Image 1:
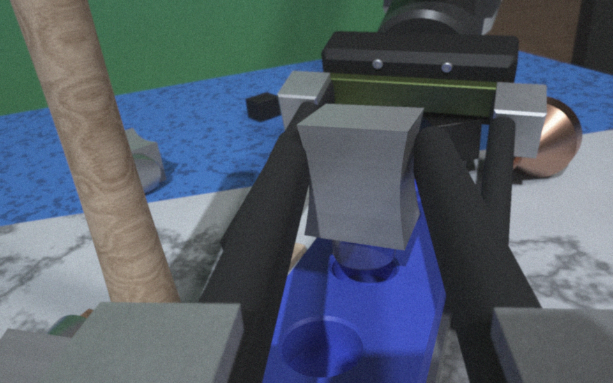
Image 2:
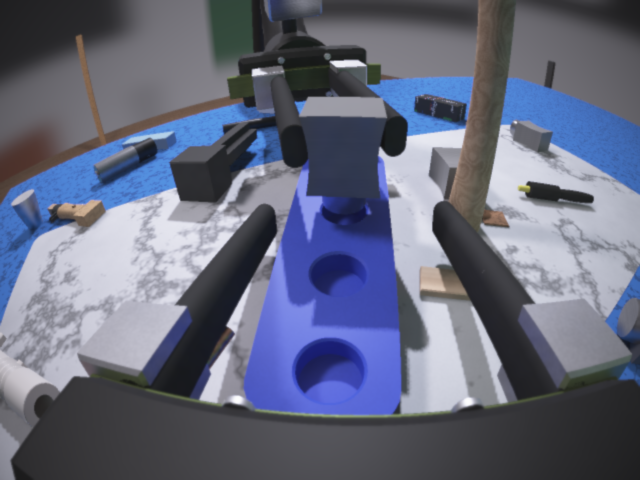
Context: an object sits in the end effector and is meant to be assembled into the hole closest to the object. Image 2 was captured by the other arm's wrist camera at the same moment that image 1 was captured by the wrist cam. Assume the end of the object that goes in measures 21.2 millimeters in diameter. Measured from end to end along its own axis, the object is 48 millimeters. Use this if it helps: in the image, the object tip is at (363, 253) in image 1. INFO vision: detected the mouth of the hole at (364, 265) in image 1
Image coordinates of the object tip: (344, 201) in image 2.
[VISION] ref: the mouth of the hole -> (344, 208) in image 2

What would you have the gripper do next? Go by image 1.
It's lined up and straight, so guide it straight in.
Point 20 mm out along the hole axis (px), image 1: (363, 212)
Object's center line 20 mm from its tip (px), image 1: (363, 200)
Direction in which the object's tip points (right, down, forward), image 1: [0.06, 0.91, 0.40]
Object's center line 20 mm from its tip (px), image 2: (344, 165)
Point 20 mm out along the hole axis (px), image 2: (344, 173)
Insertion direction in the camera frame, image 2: [0.04, 0.73, 0.68]
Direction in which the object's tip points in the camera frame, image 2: [0.04, 0.73, 0.68]
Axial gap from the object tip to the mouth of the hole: 0.0045 m
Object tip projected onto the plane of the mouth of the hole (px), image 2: (344, 208)
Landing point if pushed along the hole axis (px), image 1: (364, 265)
